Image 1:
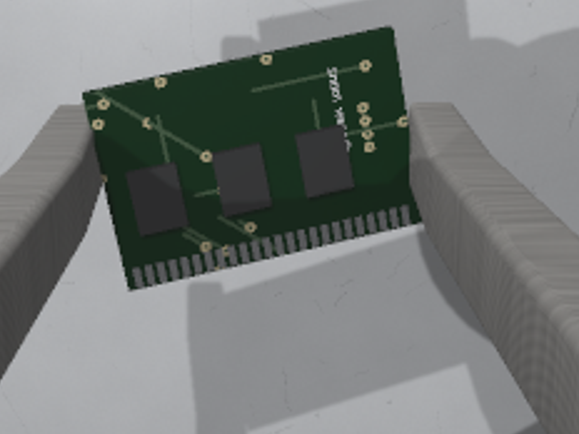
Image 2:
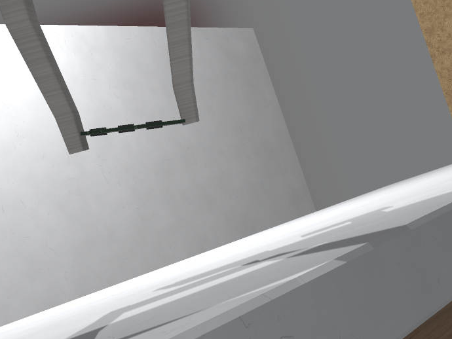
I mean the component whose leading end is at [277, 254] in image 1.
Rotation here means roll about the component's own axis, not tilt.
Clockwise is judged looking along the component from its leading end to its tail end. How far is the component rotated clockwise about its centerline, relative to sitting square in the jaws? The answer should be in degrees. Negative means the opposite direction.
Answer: 7
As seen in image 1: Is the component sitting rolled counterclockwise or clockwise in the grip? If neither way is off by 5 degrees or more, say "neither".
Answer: Counterclockwise
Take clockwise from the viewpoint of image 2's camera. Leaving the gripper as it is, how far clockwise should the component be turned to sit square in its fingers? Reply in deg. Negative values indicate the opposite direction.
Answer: -7
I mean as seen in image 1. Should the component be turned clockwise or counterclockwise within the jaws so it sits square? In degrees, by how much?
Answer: 7 degrees clockwise
